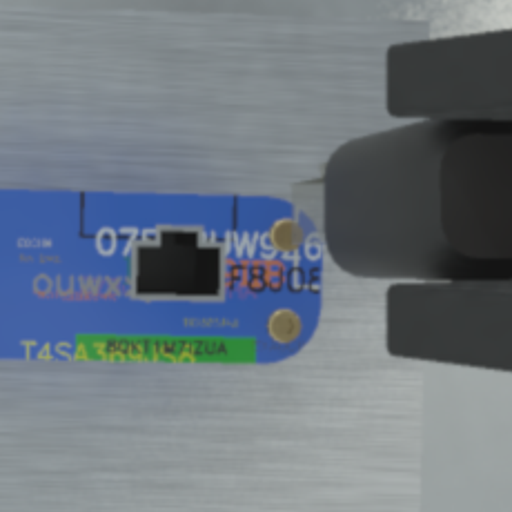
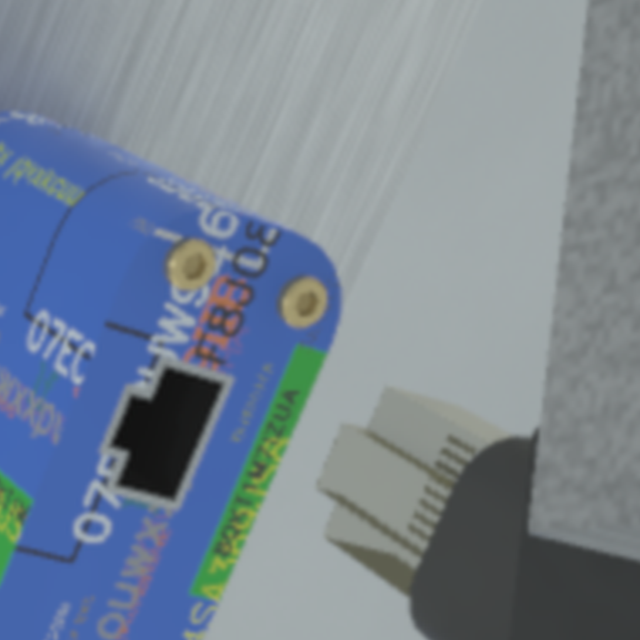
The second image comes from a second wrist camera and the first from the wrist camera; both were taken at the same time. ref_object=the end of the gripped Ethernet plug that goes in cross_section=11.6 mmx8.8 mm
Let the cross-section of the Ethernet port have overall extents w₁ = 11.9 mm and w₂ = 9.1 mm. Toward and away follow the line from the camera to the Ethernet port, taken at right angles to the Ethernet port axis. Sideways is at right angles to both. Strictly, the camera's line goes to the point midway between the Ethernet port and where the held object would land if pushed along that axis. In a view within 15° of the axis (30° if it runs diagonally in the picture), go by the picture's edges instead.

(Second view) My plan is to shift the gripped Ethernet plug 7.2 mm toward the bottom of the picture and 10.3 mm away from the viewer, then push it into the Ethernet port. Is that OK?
No. Swing the gripped Ethernet plug's rear end 2.2° away from the viewer, pivoting on its tip. Then make that move, and slide it straight in.
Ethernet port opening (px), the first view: [178, 271]
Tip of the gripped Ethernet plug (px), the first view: [341, 213]
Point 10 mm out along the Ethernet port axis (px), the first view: [194, 274]
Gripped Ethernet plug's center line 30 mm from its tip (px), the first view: [459, 200]
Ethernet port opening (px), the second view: [169, 434]
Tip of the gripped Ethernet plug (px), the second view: [388, 470]
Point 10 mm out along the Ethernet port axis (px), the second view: [224, 472]
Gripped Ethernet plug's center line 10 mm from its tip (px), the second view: [468, 520]
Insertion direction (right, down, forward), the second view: [-0.36, -0.42, 0.83]
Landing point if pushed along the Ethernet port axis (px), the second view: [135, 313]
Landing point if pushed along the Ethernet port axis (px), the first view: [246, 213]

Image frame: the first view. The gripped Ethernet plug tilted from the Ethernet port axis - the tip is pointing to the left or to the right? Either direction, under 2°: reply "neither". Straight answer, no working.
neither

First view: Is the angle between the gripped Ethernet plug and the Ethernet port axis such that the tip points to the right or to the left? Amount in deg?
Left, 0.4°
